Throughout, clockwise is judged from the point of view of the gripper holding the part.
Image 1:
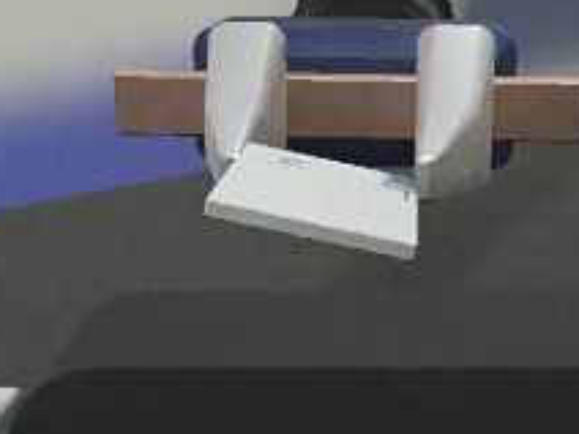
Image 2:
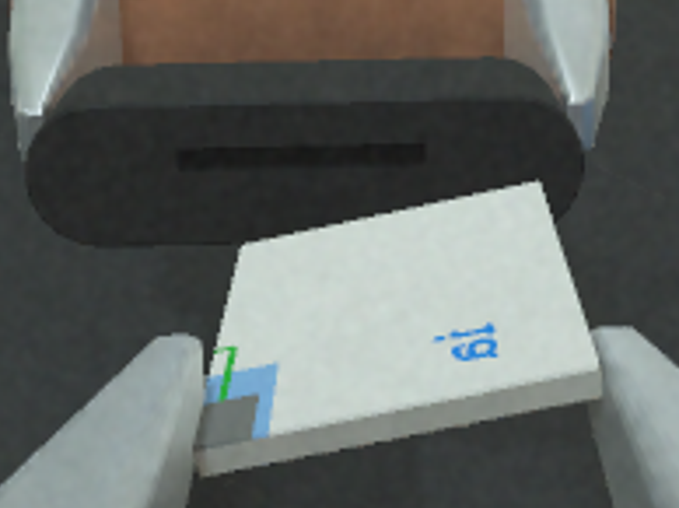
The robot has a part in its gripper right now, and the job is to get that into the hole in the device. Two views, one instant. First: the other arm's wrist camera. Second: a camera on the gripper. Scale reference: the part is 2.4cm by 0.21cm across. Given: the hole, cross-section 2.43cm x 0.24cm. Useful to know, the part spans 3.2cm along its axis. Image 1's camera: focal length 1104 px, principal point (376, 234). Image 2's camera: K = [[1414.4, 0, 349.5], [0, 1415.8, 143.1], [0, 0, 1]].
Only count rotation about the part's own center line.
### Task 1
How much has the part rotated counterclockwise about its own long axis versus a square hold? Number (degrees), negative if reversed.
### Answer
12
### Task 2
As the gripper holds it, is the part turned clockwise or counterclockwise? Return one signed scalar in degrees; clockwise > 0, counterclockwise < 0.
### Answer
-12
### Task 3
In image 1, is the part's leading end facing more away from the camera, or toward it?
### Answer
Toward
